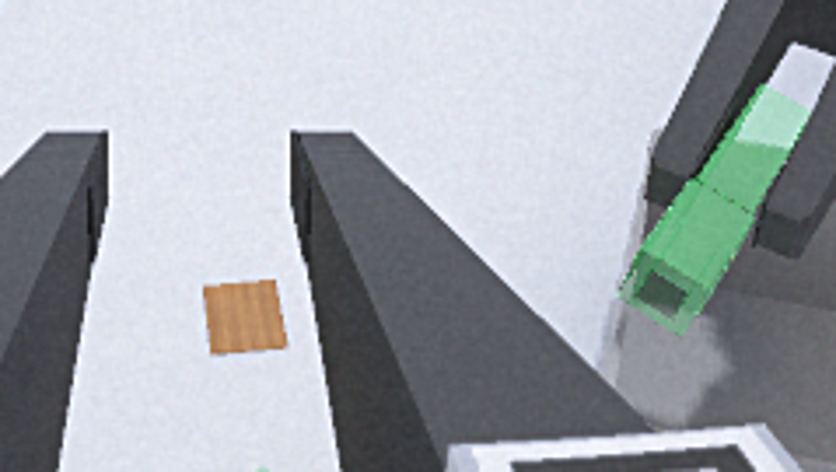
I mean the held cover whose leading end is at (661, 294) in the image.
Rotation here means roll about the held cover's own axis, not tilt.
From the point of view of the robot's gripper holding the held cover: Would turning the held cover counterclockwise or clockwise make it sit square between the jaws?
Clockwise
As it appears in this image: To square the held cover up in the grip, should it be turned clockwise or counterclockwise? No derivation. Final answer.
Counterclockwise
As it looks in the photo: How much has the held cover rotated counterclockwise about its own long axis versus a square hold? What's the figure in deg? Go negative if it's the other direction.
-11
